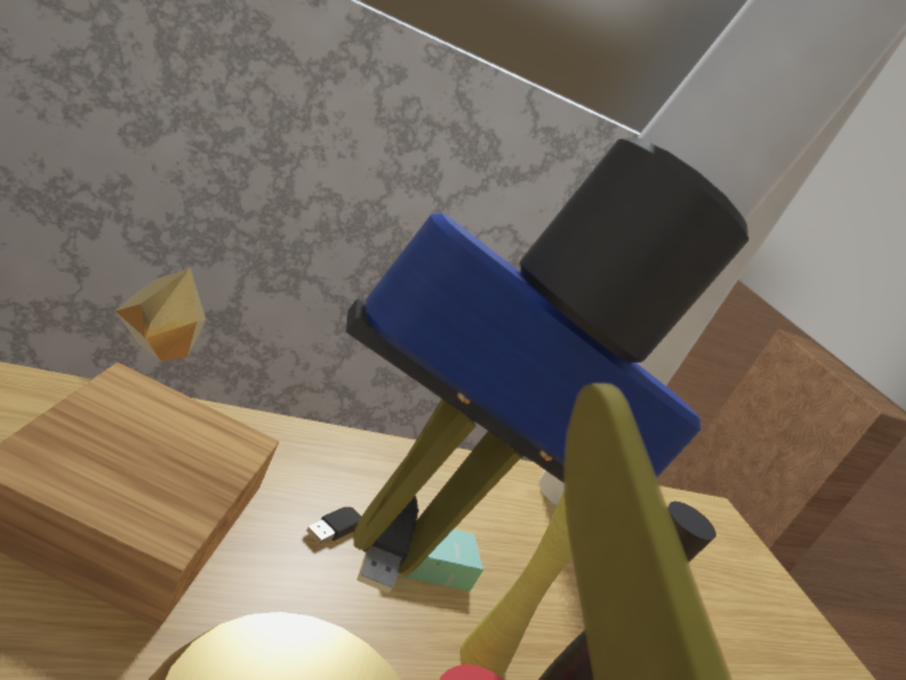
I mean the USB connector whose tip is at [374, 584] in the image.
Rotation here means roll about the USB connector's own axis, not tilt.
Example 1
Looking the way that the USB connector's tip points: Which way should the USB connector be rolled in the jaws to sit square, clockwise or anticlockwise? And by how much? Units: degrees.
Anticlockwise, 15°
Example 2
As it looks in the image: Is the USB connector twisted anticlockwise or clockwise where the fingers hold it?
Anticlockwise
